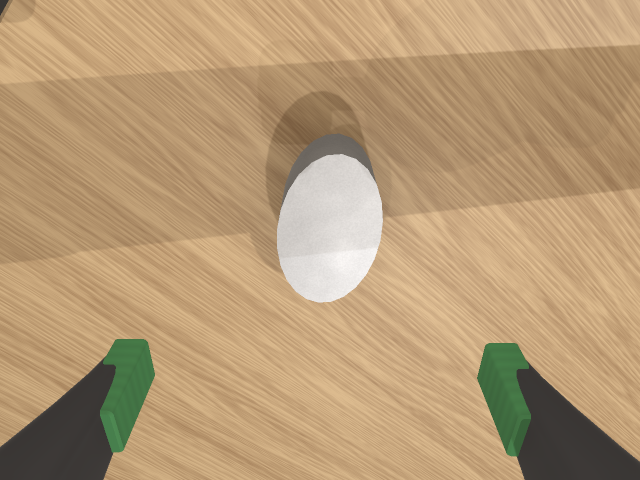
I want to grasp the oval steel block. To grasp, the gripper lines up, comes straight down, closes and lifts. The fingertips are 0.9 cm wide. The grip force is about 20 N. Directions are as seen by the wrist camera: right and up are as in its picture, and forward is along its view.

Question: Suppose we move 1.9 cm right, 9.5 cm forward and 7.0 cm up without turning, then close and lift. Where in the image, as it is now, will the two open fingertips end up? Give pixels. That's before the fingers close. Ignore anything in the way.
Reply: (275, 139) and (447, 142)

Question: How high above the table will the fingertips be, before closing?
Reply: 0.7 cm

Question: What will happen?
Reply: It slips out as the fingers close.
